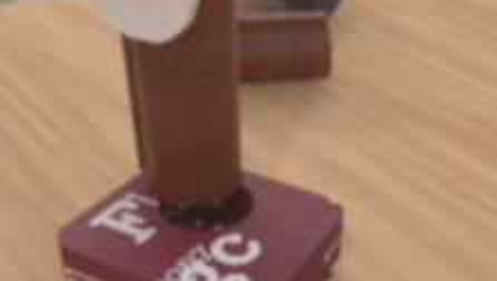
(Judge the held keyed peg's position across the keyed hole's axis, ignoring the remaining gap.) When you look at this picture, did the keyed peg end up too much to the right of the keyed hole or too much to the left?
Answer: left
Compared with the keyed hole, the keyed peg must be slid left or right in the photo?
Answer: Right
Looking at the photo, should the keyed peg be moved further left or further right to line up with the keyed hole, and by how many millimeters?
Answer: Further right, 2.0 mm
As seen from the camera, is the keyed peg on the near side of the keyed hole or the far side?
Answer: far
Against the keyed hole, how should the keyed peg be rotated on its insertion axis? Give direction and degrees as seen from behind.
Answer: Clockwise 4°
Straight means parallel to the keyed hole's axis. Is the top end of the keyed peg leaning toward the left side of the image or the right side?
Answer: Left side
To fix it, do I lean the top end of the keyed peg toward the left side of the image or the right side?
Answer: Right side
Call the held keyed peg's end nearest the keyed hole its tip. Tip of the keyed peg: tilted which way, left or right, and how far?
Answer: 2° to the right
